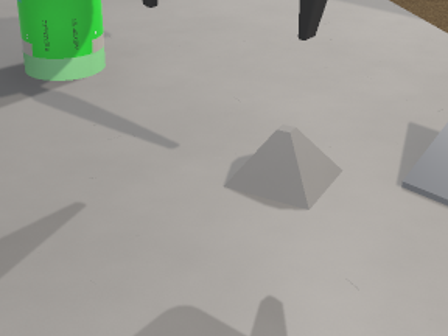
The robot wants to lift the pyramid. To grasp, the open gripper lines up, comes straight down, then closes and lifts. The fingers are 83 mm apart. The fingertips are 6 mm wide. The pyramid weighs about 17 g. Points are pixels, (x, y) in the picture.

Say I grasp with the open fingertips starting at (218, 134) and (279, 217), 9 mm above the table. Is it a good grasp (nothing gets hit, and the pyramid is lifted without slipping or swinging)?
No.
